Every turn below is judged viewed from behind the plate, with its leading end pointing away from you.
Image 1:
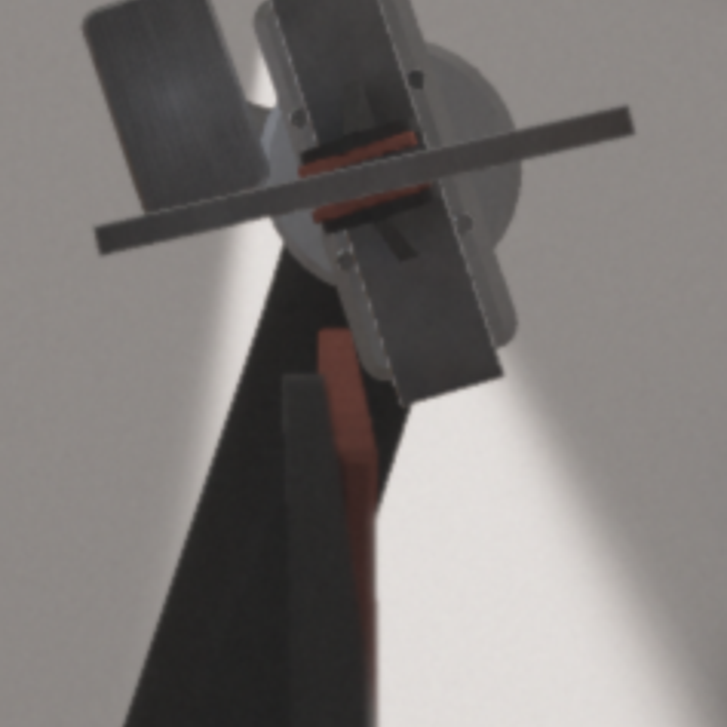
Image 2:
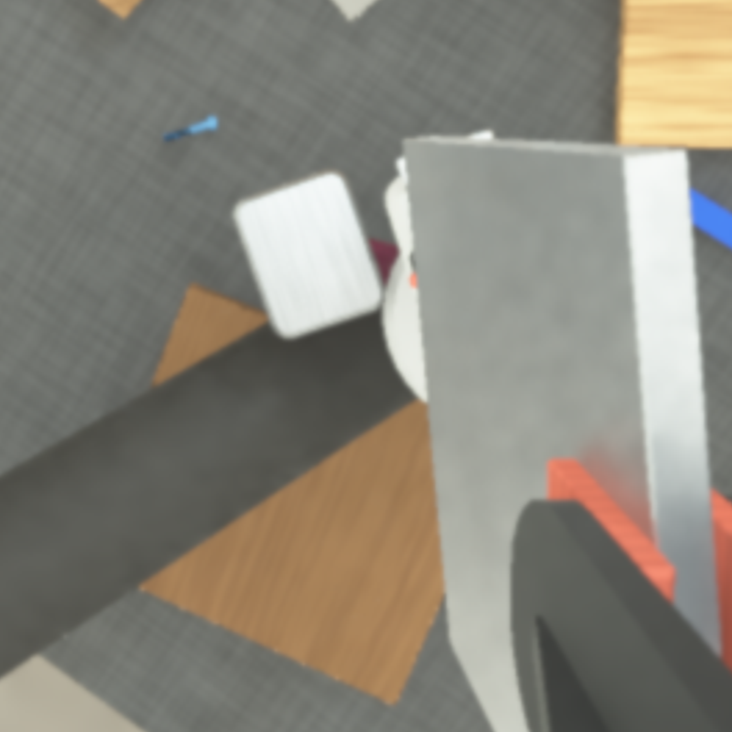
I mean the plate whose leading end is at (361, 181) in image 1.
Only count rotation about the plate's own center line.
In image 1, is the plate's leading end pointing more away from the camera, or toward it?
toward
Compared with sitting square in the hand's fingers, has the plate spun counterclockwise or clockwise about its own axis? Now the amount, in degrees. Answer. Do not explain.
counterclockwise, 5°
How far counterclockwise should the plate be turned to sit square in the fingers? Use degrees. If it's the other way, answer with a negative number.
-5
